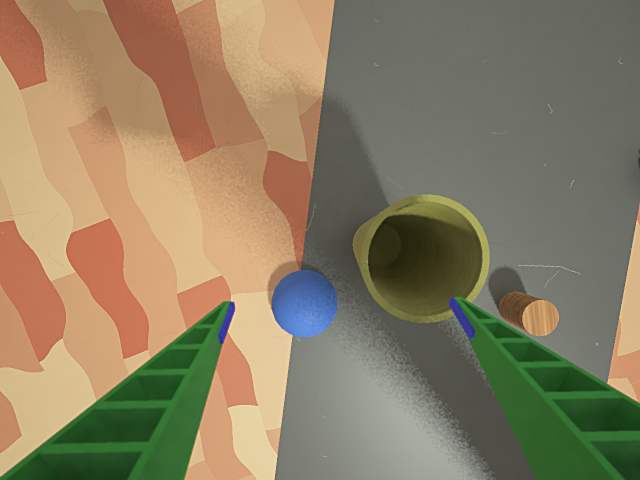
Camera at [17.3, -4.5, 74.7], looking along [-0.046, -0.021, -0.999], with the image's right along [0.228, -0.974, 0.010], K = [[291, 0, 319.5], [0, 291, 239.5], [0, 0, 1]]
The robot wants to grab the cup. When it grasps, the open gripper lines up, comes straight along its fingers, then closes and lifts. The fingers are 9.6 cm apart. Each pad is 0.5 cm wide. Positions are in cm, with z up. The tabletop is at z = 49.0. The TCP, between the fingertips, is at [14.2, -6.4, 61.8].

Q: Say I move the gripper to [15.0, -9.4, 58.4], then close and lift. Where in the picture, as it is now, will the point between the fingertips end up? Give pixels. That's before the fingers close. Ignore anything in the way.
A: [392, 285]

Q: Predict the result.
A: It slips out as the fingers close.
